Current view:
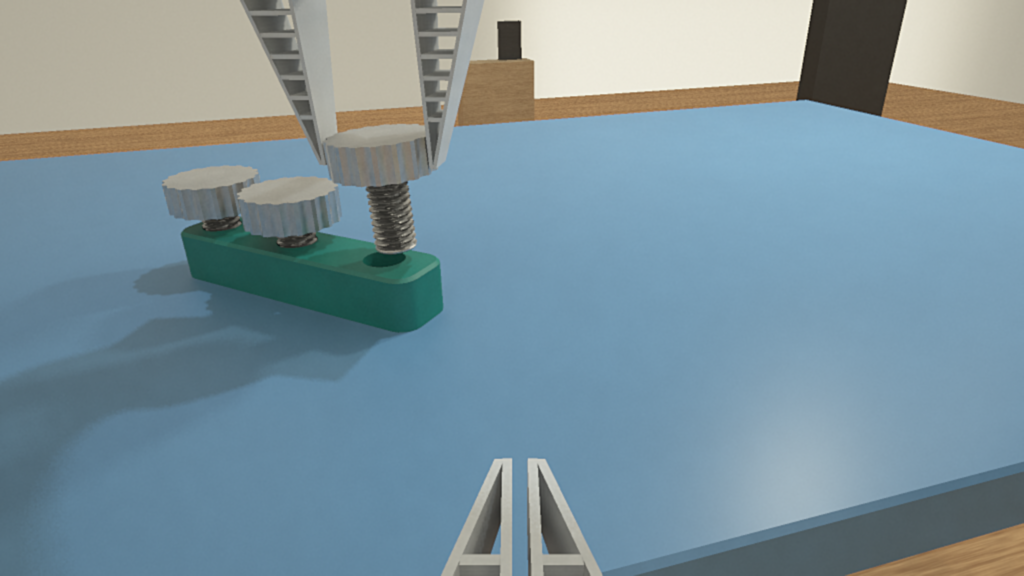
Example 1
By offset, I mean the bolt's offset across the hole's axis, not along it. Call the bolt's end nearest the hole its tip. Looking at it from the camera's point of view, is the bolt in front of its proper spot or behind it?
front
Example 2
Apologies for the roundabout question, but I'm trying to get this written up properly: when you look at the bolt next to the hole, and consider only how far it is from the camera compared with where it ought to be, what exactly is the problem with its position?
It's too close to the camera
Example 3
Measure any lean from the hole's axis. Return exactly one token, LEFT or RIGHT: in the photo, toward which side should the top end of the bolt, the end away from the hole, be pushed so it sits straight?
RIGHT
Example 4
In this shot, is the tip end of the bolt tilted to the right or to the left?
It's tilted to the right.
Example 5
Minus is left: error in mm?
6 mm
